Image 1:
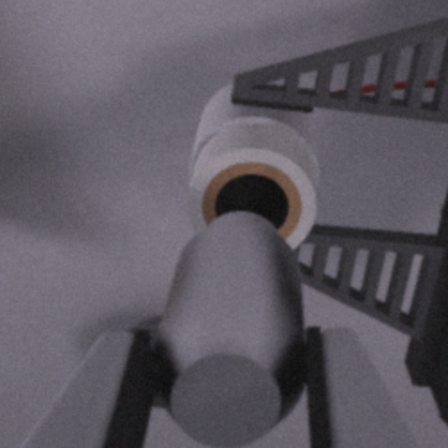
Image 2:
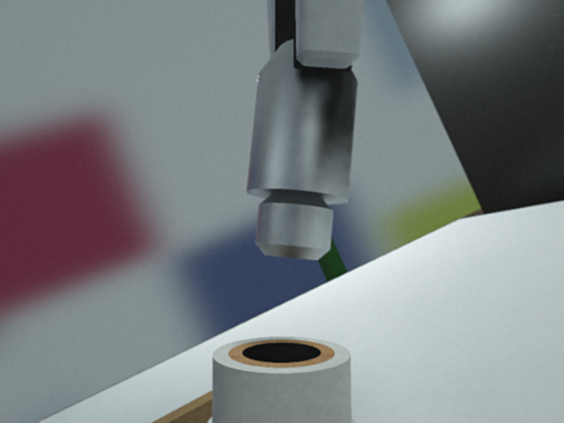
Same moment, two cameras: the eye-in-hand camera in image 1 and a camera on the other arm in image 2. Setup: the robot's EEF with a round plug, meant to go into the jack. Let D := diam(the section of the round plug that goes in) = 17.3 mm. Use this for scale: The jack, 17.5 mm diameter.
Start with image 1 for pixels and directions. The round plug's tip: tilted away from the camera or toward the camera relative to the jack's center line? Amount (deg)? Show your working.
If it were straight, the round plug would be seen about 32° from end-on
It's seen about 26° from end-on
Its rear end leans 32 - 26 = 6° toward the camera, so its tip points away from the camera
=> Away, 6°
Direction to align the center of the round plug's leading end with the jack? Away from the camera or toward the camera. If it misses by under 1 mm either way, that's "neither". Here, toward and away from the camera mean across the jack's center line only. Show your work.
Image 1: tip at [241, 245], jack at [251, 207]
Image 2: tip at [291, 257], jack at [281, 351]
Let g be the gap along the axis, d the offset away from image 1's camera, and s the offset to the right in image 1
s ≈ -1.7 mm
In image 1 it looks 7.8 mm out along the axis: 0.48 g + 0.88 d + 0.01 s = 7.8
In image 2 it looks 20.6 mm out along the axis: 0.97 g - 0.02 d - 0.25 s = 20.6
Solving: g = 20.7 mm, d = -2.4 mm
=> Away
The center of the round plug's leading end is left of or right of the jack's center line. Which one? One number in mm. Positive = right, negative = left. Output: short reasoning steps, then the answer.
Tip at [241, 245], jack at [251, 207]
Gap along the axis ≈ 20.7 mm
Pushed straight in, it lands at [245, 197]
Its miss has a component of 7.2 px left
Scale that way ≈ 4.28 px/mm
Offset = 7.2 / 4.28 = 1.7 mm
=> -1.7
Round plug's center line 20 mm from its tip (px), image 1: [236, 295]
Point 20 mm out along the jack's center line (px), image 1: [249, 254]
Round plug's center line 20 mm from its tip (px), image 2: [299, 171]
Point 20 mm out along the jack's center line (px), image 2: [281, 261]
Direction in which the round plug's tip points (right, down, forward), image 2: [-0.09, 0.99, -0.09]
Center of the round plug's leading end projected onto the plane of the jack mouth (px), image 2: [291, 349]
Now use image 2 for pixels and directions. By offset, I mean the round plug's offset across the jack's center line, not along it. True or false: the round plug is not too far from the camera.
False
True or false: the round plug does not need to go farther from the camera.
True
